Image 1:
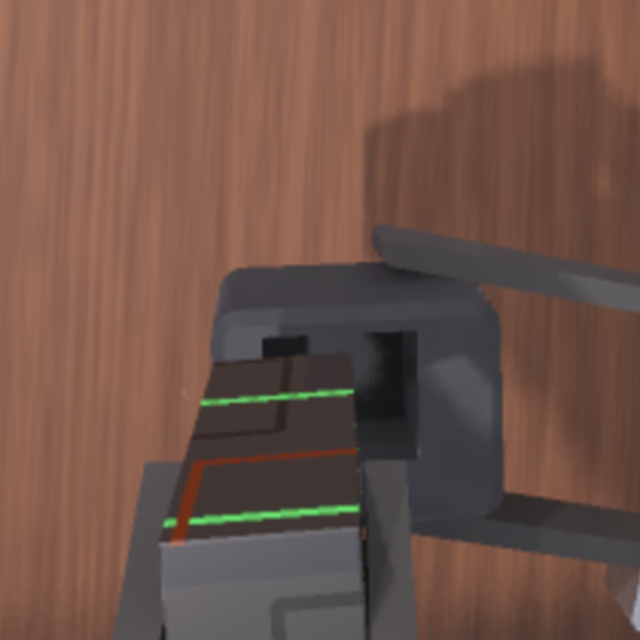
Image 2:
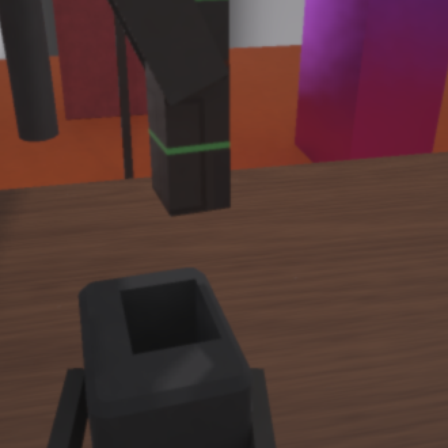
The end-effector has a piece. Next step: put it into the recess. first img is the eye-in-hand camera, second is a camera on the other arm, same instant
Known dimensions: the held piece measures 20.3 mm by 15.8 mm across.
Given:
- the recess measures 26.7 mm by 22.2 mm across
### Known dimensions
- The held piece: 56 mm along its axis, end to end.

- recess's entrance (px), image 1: [341, 398]
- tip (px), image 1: [286, 409]
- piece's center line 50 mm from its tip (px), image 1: [267, 585]
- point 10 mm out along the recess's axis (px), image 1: [344, 420]
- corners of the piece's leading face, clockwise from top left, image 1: [213, 361], [351, 350], [358, 457], [221, 468]
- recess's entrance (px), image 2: [167, 313]
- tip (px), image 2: [189, 198]
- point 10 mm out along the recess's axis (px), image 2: [165, 281]
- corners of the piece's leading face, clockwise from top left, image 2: [152, 188], [206, 181], [230, 208], [170, 217]
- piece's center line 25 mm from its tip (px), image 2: [186, 105]
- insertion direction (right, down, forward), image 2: [0.02, 0.93, 0.37]
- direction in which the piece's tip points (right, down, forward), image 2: [0.03, 0.95, 0.32]
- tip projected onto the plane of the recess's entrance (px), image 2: [191, 287]
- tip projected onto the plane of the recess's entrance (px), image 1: [284, 349]

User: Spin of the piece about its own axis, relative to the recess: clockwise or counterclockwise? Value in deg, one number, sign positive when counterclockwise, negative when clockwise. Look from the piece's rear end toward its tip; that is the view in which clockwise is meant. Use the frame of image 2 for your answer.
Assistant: 3

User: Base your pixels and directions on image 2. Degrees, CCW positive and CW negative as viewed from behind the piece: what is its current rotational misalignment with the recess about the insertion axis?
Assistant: 3°

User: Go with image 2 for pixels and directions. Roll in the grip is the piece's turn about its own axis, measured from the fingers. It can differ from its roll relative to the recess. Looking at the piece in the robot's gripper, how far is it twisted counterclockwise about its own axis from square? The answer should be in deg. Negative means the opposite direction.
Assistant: 4

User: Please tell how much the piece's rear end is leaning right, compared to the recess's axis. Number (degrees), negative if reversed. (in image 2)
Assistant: -1

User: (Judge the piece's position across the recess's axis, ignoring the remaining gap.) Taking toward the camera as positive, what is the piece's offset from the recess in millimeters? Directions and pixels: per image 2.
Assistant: -11.1 mm

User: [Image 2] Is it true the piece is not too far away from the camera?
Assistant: No

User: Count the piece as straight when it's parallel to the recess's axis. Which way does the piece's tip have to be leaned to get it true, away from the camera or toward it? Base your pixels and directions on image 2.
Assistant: Away
